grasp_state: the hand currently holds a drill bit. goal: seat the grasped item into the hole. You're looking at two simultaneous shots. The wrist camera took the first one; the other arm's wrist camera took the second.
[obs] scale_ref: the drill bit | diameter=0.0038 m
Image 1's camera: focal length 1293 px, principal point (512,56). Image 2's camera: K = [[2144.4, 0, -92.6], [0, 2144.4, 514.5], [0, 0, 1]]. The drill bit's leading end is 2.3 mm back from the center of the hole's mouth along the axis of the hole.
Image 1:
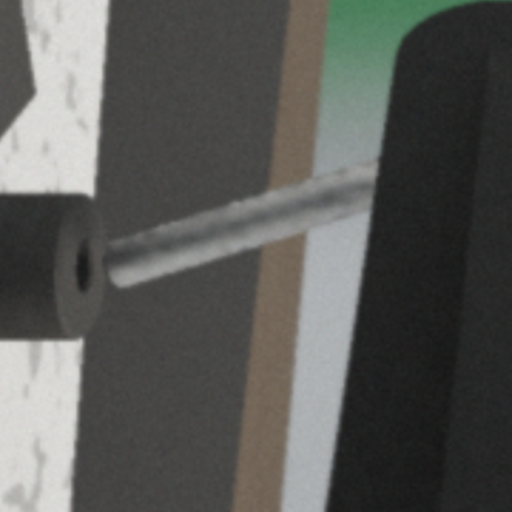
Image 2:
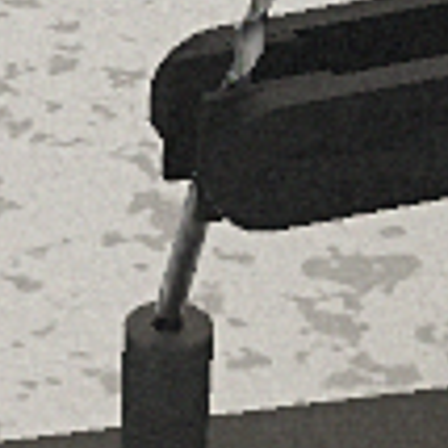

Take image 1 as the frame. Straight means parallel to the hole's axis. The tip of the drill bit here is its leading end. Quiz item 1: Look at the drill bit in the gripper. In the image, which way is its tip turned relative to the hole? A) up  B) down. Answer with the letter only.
B
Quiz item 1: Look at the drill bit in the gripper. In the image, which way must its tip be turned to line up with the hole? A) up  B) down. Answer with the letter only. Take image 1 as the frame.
A
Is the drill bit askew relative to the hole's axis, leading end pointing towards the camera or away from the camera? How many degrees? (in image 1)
Away, 14 degrees
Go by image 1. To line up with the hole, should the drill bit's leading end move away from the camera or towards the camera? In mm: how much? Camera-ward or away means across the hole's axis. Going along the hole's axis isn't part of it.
0.0 mm
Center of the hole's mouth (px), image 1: (85,266)
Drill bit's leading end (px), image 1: (113,265)
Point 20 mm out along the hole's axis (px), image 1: (332,265)
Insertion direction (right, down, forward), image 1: [-1.00, 0.00, 0.00]
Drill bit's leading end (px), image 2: (169,309)
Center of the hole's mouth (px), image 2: (168,323)
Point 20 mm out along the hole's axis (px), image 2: (174,191)
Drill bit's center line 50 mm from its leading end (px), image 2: (247,42)
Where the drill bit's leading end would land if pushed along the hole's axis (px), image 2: (168,323)
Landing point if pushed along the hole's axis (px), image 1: (85,265)
